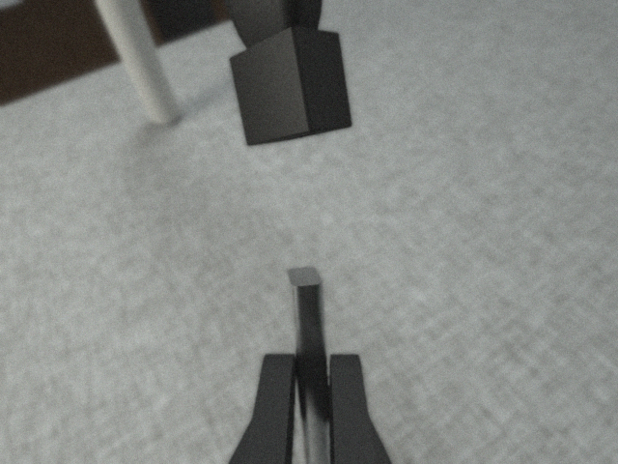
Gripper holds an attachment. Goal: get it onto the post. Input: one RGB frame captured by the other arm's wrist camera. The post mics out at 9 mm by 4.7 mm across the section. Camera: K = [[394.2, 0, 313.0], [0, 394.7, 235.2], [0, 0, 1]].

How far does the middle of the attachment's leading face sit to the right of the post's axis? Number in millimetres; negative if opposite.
0.5

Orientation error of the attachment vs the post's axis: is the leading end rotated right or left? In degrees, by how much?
Right, 7°

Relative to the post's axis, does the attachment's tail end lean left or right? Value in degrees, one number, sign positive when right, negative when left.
-7

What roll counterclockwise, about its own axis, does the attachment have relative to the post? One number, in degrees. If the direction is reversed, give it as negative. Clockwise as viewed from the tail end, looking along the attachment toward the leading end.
39

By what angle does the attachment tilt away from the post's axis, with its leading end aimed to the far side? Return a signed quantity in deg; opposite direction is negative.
-1

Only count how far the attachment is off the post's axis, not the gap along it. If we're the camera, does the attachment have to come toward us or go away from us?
toward us
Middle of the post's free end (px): (304, 275)
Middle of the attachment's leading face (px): (298, 137)
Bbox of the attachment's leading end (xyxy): [245, 126, 355, 147]
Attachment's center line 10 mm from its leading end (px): (285, 64)
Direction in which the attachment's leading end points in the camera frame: [0.17, 0.96, 0.21]
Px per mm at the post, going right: 6.6
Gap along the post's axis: 20.4 mm
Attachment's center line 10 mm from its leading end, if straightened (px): (294, 63)
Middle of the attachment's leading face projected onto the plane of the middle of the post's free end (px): (306, 272)
